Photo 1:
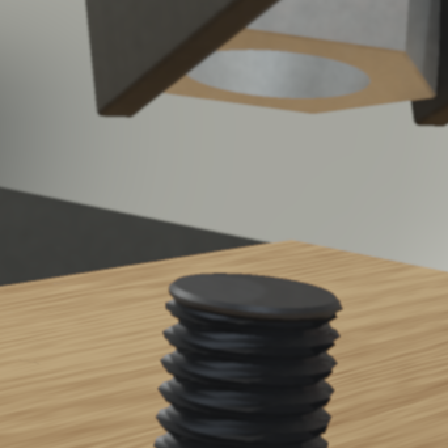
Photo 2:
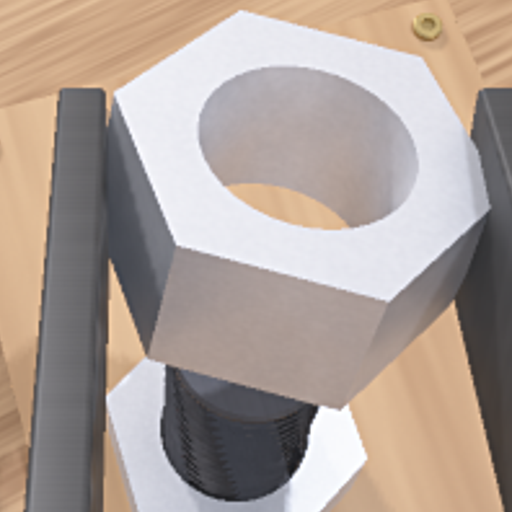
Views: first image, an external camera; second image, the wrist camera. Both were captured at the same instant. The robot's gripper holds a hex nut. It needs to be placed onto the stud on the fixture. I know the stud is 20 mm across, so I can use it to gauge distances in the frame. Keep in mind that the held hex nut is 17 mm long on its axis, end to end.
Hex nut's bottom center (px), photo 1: (275, 75)
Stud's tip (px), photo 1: (254, 289)
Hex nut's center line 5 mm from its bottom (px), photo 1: (279, 31)
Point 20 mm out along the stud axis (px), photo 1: (270, 111)
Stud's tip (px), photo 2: (252, 339)
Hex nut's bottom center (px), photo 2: (269, 260)
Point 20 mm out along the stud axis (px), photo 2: (264, 275)
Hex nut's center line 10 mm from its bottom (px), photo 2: (291, 194)
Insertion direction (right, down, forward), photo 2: [0.00, 0.42, 0.91]
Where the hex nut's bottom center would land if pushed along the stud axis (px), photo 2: (253, 339)
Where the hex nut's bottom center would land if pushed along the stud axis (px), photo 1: (256, 289)

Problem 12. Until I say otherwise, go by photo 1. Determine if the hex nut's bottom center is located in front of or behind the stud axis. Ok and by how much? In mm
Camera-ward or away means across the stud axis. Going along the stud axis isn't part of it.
0.1 mm behind

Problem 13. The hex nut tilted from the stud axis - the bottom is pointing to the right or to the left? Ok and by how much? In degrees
0°

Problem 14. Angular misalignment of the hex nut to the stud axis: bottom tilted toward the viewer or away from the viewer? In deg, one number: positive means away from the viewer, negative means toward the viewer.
-19

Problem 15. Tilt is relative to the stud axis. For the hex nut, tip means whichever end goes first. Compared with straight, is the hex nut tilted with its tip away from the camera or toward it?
It's tilted with its tip toward the camera.

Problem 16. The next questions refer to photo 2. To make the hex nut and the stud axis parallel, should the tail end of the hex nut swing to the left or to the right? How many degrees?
5° left

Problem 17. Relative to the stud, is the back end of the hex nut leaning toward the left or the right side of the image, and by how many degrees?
Toward the right side, 5 degrees
